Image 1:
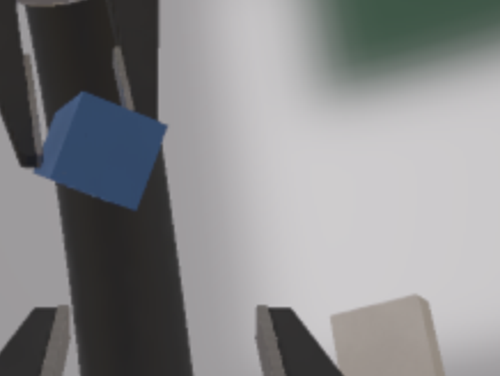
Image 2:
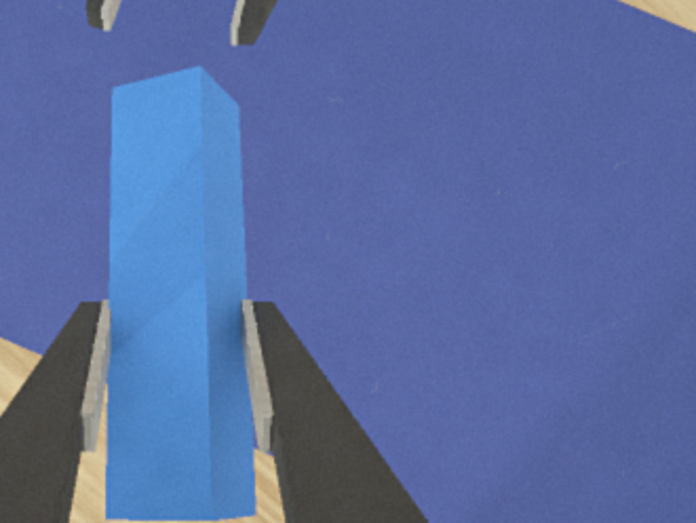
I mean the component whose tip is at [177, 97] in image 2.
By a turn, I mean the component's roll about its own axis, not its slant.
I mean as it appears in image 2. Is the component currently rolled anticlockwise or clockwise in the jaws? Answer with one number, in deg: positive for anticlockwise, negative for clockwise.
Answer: +26
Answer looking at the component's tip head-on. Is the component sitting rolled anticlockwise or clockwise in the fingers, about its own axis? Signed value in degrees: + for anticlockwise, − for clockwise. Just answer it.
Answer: -26
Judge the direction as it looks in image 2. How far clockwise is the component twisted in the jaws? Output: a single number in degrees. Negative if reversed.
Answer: -26
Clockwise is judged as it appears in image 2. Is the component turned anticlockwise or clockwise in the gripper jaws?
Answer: anticlockwise
